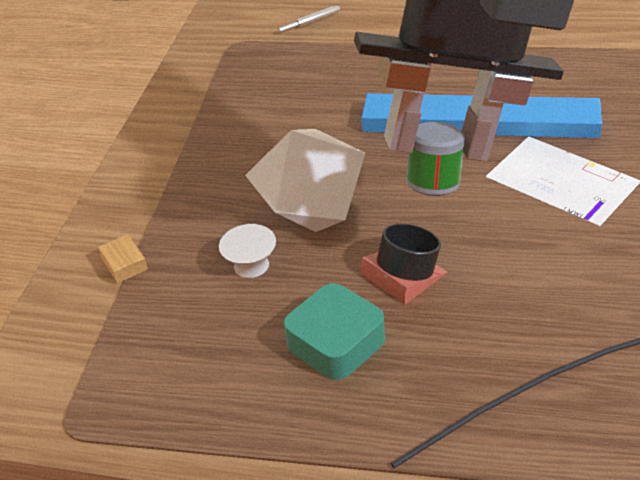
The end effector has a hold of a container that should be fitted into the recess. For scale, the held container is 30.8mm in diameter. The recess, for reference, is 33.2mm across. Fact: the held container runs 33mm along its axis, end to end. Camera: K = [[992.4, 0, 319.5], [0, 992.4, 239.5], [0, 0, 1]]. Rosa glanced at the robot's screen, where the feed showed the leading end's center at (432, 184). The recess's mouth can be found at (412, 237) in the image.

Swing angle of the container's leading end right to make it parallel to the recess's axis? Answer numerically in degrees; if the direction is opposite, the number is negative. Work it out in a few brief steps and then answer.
Leading end at (432, 184)
30 mm back along its center line: (436, 137)
If it were straight, that would be at (444, 137)
The difference has a component of 7.9 px left
At about 1.8 px/mm, that's 7.9 / 1.8 = 4.4 mm
Its tail end leans asin(4.4 / 30) = 8° that way, so its leading end points right
So: -8
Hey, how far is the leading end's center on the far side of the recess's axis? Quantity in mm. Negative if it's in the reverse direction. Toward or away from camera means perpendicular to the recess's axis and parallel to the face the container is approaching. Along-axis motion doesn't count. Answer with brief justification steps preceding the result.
Leading end at (432, 184), recess at (412, 237)
Gap along the axis ≈ 43.2 mm
Pushed straight in, it lands at (416, 249)
Its miss has a component of 9.9 px to the near side
Scale that way ≈ 0.78 px/mm
Offset = 9.9 / 0.78 = 12.7 mm
So: -12.7
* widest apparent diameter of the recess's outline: 55 px
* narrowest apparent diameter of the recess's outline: 25 px
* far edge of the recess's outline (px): (415, 225)
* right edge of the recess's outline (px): (438, 244)
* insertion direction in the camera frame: [-0.17, 0.86, 0.48]
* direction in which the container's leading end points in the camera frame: [-0.02, 0.86, 0.51]
